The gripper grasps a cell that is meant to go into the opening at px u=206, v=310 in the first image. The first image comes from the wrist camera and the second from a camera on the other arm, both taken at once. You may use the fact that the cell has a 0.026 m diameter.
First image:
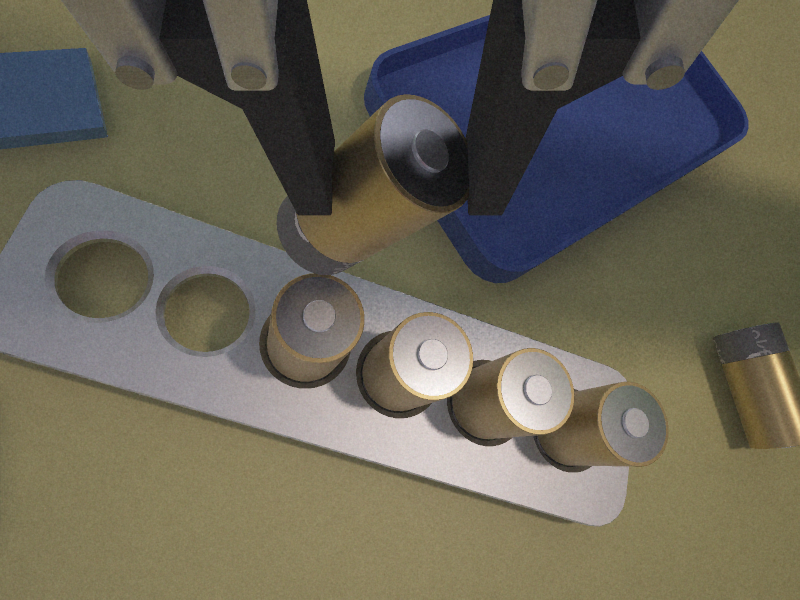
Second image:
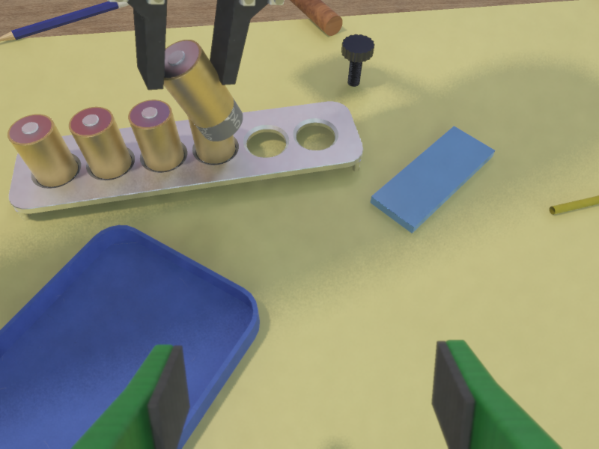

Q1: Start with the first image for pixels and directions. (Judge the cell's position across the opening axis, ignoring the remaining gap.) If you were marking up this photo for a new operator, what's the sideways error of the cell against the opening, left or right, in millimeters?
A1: Right, 32.0 mm
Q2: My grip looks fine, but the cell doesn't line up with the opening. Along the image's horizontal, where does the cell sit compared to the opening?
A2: To the right of it.
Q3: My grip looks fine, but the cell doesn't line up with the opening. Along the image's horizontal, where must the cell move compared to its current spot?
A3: To the left of it.
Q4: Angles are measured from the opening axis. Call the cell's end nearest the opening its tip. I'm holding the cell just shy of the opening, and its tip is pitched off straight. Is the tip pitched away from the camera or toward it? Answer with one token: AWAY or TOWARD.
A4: AWAY
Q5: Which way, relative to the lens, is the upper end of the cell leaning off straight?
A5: Toward the lens
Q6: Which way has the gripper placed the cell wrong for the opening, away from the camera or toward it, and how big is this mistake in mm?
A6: Away from the camera, 13.5 mm.
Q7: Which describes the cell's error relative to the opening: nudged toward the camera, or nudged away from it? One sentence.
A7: It's nudged away from the camera.
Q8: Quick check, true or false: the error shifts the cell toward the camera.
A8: False
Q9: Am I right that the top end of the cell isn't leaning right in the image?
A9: No
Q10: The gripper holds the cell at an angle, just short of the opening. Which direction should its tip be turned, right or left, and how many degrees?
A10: Right, 19 degrees
